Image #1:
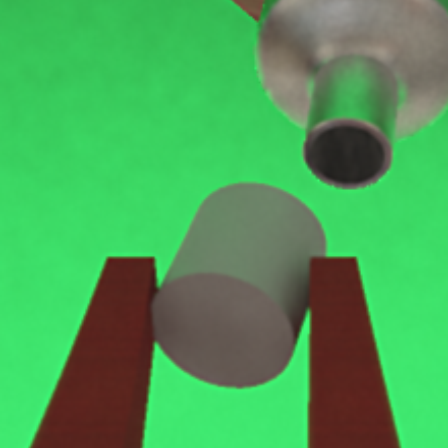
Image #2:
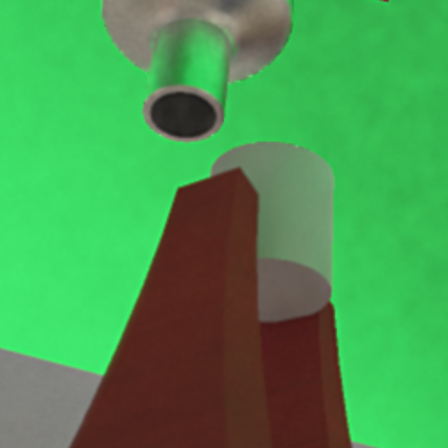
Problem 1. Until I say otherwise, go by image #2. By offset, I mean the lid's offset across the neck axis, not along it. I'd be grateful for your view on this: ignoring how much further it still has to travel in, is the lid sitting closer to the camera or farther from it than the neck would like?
farther
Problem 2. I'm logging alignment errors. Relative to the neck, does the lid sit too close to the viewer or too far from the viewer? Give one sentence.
It sits too far from the viewer.
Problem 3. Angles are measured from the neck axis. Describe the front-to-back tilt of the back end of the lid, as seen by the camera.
Leaning away from the camera
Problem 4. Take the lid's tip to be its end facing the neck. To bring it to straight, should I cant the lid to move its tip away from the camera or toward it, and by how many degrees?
Tip away from the camera, 8°
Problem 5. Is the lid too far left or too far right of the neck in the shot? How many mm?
Right, 13.0 mm
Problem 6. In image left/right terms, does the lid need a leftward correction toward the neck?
Yes
